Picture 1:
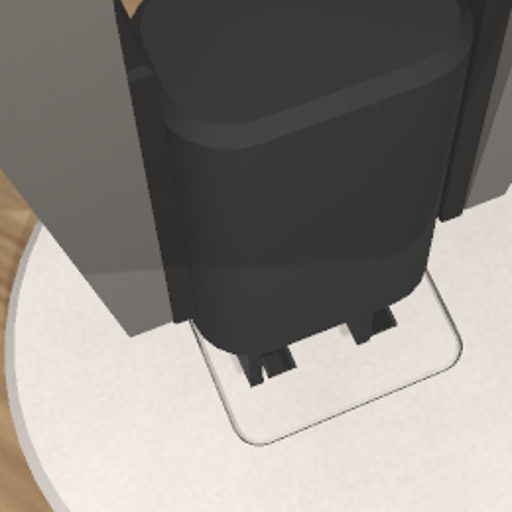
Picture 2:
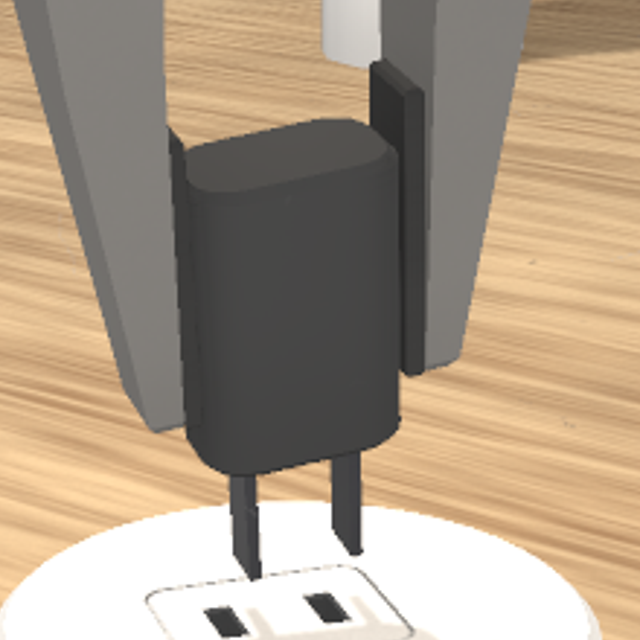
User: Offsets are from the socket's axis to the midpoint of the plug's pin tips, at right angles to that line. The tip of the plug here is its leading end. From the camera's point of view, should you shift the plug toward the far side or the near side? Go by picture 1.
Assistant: The far side
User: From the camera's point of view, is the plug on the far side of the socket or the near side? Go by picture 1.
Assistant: The near side
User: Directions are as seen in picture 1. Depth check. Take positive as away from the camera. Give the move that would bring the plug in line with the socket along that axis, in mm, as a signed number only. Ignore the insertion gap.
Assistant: +4.2
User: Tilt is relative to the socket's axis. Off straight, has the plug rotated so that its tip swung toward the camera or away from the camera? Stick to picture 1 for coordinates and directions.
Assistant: Toward the camera
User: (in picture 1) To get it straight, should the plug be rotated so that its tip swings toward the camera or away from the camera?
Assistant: Away from the camera
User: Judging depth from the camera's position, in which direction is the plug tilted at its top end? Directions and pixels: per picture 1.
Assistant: Away from the camera's position
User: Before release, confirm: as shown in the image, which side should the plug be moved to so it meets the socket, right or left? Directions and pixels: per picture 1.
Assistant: Right
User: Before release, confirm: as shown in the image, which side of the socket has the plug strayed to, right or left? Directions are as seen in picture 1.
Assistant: Left
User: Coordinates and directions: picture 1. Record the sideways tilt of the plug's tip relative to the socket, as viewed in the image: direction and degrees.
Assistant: Left, 4°
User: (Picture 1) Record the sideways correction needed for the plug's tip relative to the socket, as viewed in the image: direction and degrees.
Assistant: Right, 4°
